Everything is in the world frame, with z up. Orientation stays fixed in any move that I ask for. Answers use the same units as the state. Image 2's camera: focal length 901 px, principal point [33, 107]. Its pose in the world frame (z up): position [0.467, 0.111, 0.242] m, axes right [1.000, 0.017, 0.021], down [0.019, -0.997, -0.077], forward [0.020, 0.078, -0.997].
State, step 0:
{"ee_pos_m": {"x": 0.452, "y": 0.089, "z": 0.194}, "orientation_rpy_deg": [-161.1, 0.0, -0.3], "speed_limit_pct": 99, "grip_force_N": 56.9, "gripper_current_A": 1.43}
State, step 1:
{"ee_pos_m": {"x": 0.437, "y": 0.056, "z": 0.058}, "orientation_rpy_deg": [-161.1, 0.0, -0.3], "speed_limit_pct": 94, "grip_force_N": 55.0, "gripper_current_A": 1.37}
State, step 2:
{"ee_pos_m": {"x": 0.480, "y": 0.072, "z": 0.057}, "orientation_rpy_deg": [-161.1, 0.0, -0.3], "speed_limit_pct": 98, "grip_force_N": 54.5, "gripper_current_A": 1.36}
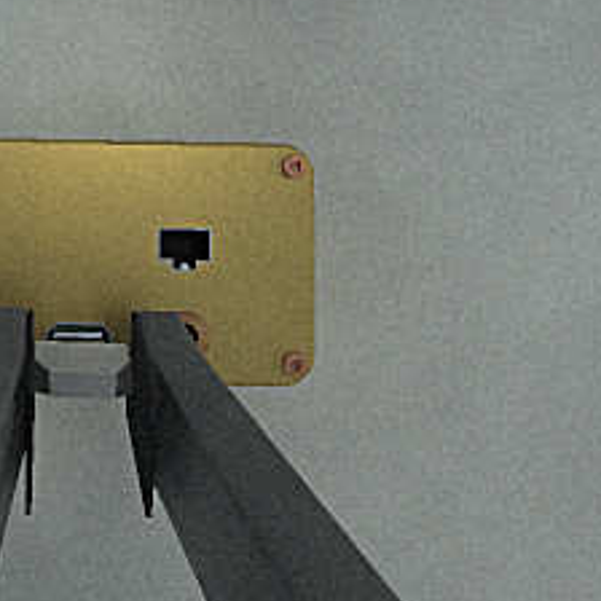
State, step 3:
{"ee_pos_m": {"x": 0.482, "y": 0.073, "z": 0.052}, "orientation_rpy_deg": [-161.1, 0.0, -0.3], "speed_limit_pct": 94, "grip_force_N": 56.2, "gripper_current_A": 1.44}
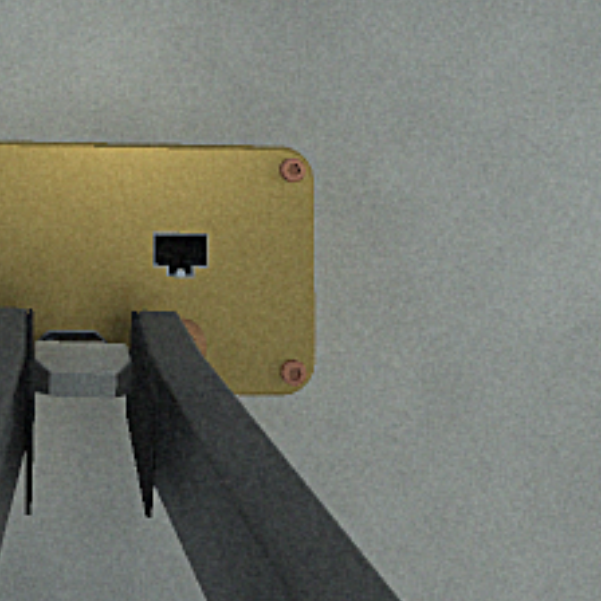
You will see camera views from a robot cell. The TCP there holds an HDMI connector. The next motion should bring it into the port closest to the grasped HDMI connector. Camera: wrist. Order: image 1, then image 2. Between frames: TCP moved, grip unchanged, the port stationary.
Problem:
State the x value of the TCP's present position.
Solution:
0.482 m

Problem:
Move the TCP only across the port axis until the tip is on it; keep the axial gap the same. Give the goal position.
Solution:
{"x": 0.481, "y": 0.073, "z": 0.052}
